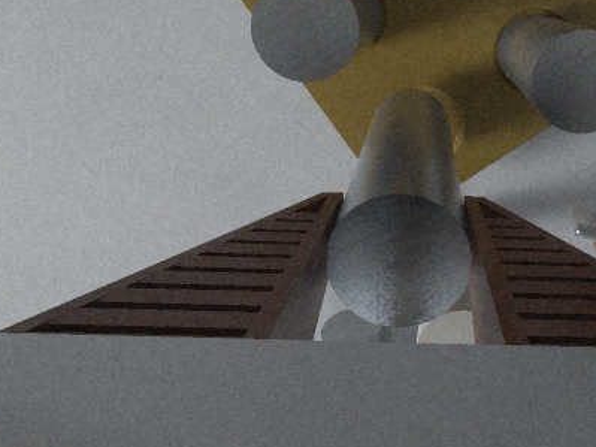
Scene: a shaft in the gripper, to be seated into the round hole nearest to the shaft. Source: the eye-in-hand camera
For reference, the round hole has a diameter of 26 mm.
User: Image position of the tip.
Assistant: [410, 126]

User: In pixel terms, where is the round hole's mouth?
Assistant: [421, 127]

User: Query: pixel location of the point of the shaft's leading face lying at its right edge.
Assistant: [448, 129]

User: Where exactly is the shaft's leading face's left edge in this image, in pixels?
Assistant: [372, 123]

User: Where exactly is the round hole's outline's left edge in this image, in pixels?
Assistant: [384, 125]

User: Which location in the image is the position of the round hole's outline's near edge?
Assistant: [424, 91]

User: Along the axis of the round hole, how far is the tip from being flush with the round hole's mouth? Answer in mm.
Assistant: 9.6 mm

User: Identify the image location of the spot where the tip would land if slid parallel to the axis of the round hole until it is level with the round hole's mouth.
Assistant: [411, 118]

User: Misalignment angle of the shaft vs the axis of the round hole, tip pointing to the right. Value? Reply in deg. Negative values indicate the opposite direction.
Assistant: 0

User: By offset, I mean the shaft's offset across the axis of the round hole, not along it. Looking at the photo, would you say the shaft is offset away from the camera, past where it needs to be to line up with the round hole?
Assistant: No

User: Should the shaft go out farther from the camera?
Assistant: Yes

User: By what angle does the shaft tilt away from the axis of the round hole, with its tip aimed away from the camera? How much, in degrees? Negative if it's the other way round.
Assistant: -1

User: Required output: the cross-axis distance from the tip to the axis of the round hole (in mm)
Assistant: 4.9
